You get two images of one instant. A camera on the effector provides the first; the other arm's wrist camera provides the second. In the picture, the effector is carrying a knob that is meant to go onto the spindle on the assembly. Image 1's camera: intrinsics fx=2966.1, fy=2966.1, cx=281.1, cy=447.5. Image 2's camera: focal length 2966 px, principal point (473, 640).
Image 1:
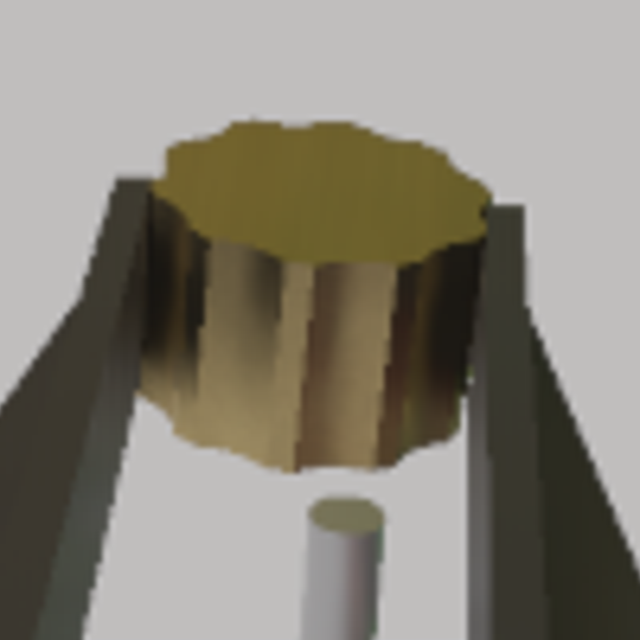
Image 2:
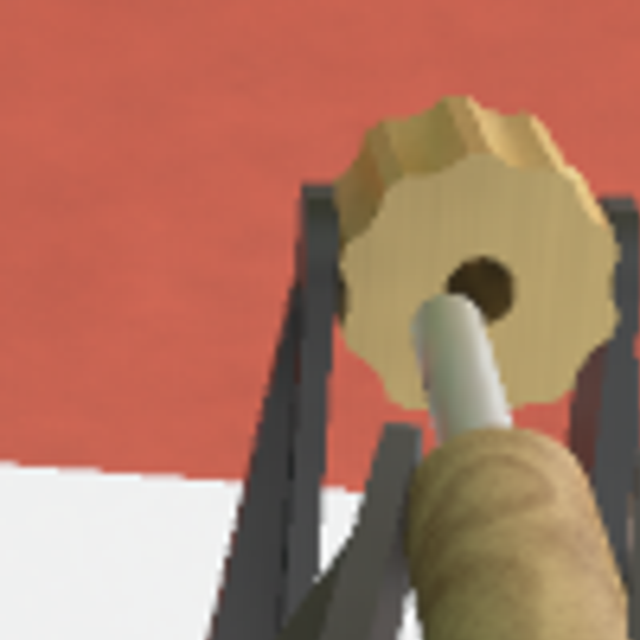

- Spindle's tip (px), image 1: (347, 514)
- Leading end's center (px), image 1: (302, 389)
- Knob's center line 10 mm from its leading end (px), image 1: (316, 255)
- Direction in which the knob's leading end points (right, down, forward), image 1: [-0.09, 0.86, 0.50]
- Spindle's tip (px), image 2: (446, 327)
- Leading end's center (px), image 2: (480, 291)
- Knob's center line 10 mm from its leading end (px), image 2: (462, 248)
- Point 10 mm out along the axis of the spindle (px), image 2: (434, 279)
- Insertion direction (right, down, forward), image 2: [0.10, 0.46, -0.88]
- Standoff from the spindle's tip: 10 mm
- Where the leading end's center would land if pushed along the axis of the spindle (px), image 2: (494, 338)
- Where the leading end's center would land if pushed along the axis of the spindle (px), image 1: (293, 515)
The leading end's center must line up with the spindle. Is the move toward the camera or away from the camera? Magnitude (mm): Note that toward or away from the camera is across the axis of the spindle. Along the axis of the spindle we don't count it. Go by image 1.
Away, 1 mm
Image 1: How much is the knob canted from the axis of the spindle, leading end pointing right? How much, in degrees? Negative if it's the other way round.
-2
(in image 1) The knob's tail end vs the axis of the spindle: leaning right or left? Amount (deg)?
Right, 2°
